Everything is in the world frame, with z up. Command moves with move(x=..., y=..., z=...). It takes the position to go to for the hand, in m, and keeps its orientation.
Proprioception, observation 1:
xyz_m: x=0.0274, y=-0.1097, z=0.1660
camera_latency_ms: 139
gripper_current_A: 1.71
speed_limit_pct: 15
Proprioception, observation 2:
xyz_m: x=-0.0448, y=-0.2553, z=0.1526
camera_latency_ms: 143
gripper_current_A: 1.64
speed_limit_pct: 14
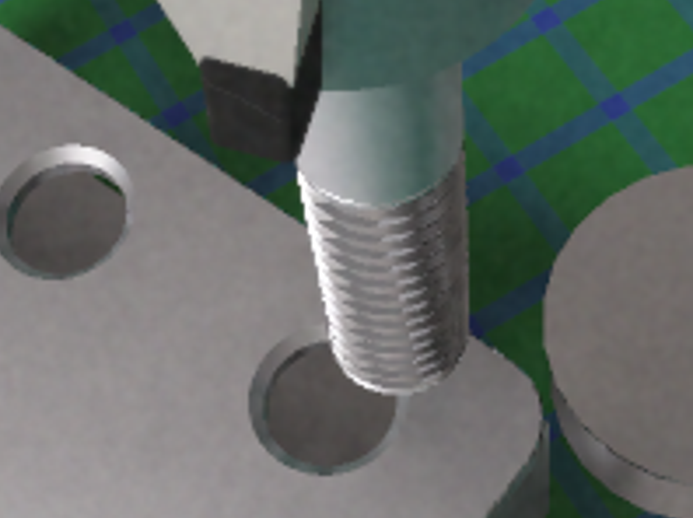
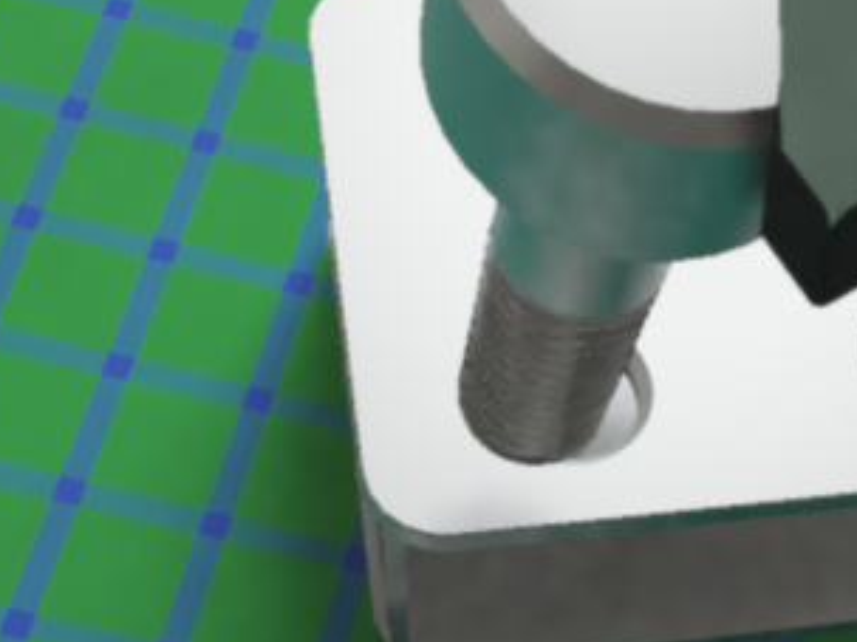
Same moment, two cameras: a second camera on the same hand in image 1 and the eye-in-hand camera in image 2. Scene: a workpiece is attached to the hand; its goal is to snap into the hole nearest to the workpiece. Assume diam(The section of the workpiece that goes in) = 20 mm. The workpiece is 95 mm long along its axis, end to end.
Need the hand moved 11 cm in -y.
move(x=-0.0448, y=-0.3653, z=0.1526)

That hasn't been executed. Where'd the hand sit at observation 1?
x=0.0274, y=-0.1097, z=0.1660
